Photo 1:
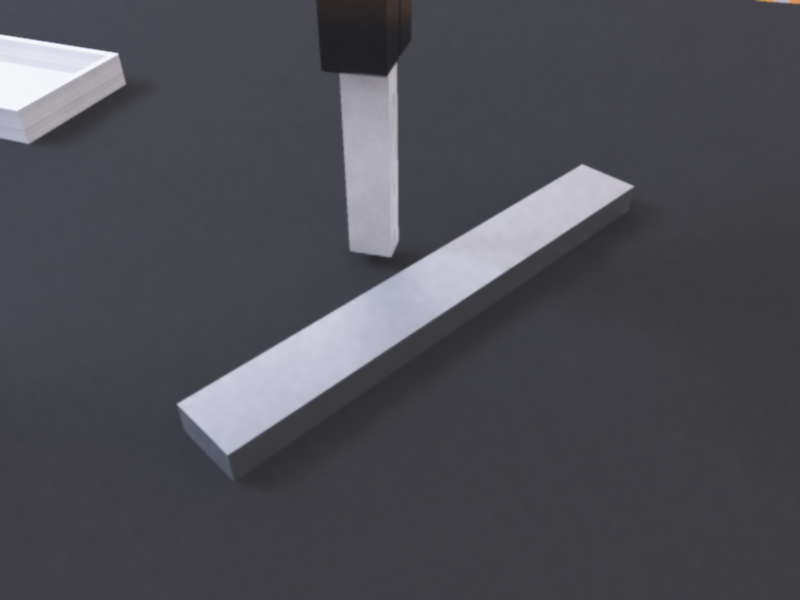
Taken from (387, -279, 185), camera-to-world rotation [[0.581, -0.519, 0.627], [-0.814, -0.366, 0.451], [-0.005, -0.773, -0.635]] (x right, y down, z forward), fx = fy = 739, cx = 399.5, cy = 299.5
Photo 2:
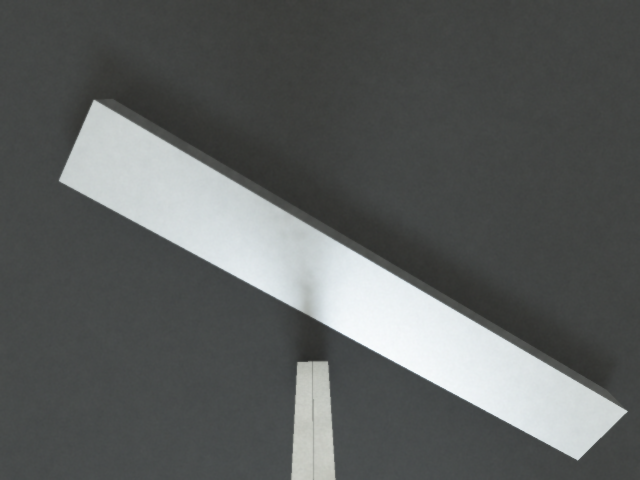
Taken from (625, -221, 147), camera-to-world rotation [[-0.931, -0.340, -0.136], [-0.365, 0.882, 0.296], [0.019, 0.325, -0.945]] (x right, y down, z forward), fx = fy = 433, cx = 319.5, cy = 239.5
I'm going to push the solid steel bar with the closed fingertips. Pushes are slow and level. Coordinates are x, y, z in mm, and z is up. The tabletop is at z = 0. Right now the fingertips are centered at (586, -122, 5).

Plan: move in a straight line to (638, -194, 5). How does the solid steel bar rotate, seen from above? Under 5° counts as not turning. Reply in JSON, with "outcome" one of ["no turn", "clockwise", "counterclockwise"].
{"outcome": "clockwise"}
